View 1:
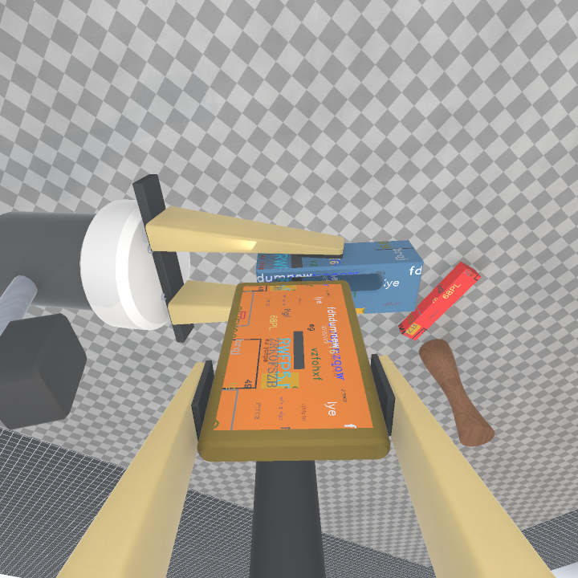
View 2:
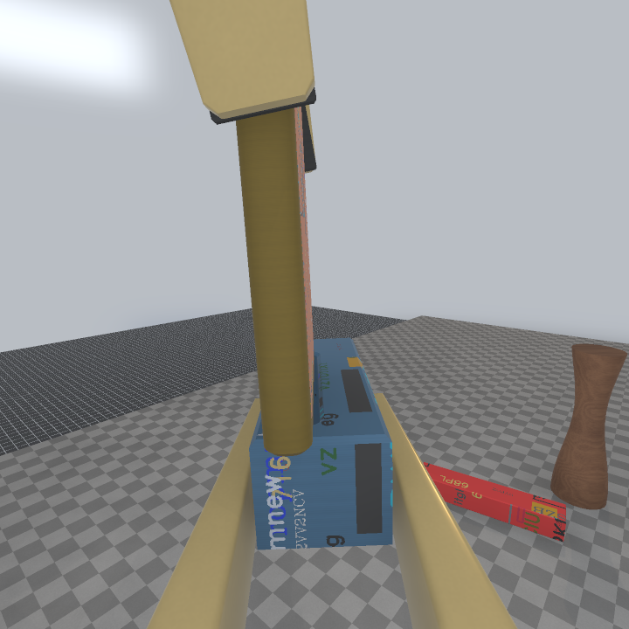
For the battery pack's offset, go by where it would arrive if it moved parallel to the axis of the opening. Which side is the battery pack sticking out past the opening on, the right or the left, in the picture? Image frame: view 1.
left
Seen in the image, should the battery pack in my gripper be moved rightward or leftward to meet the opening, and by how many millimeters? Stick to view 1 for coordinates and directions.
Rightward, 18.7 mm
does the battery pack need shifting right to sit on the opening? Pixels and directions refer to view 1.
yes
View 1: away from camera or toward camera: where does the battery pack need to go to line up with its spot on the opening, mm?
away from camera, 2.9 mm
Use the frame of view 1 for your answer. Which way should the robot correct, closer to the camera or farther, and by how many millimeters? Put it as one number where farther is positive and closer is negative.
+2.9 mm
